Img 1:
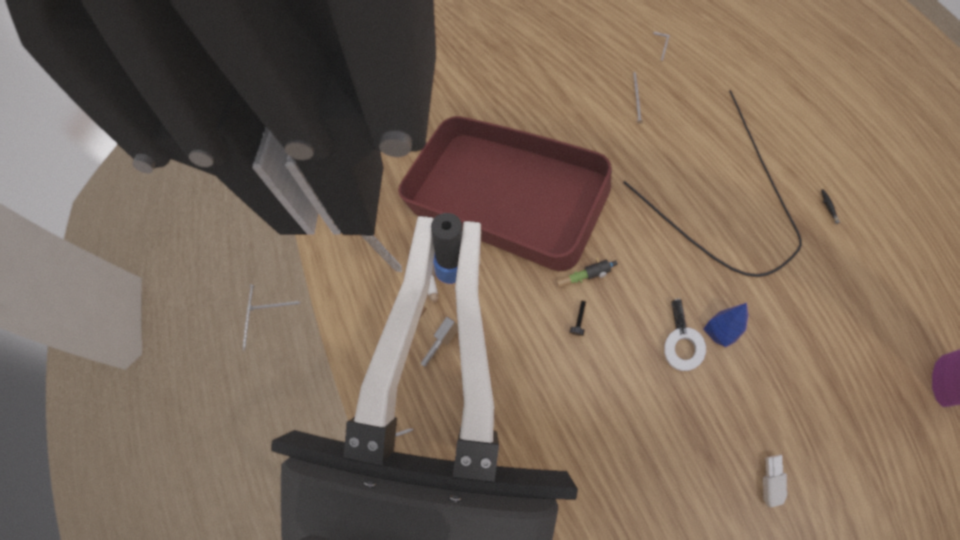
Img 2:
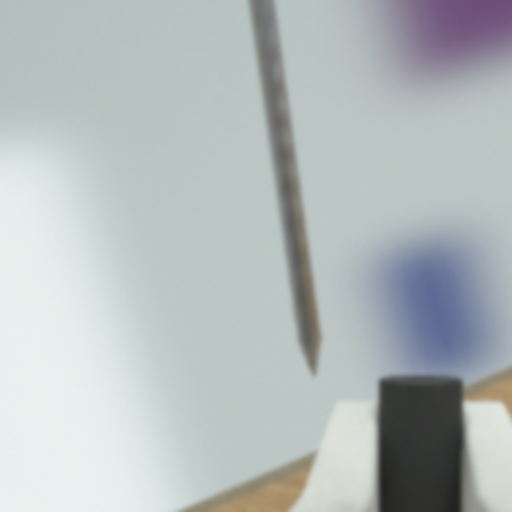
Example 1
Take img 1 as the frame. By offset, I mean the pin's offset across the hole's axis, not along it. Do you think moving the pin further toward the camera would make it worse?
Yes
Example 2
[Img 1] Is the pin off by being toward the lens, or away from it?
Toward the lens, 17 mm.
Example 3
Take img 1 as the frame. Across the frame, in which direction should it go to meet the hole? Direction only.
right
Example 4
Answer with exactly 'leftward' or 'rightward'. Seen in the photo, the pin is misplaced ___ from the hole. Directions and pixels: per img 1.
leftward
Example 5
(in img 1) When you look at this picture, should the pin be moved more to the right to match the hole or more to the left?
right
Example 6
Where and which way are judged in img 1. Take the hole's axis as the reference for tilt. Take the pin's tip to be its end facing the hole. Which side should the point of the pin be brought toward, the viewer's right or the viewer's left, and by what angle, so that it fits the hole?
The viewer's left, 9.3°
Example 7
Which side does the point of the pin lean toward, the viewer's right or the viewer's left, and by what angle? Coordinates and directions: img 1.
The viewer's right, 9.3°
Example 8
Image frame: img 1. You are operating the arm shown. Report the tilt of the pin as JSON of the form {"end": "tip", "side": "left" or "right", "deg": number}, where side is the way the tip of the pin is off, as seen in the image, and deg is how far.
{"end": "tip", "side": "right", "deg": 9.3}
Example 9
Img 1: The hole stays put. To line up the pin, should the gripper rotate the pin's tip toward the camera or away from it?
Rotate the tip 5.0° toward the camera.
